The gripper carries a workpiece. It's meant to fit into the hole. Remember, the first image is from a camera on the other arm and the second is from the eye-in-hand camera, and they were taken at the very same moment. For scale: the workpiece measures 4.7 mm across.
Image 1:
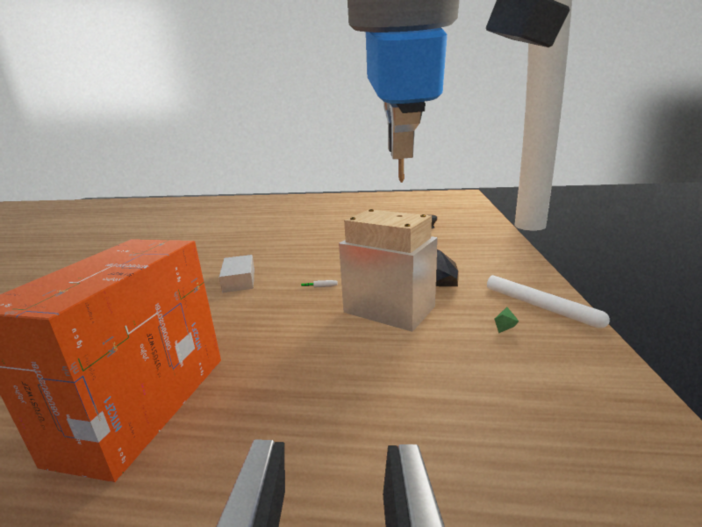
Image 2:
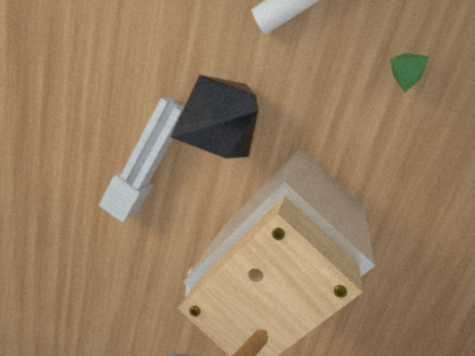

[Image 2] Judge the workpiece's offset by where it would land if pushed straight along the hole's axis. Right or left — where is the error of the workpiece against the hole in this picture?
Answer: Right
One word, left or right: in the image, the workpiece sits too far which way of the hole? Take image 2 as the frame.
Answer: right
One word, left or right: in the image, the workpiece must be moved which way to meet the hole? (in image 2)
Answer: left
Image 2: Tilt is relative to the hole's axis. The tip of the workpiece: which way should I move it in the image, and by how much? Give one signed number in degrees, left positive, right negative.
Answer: 18°
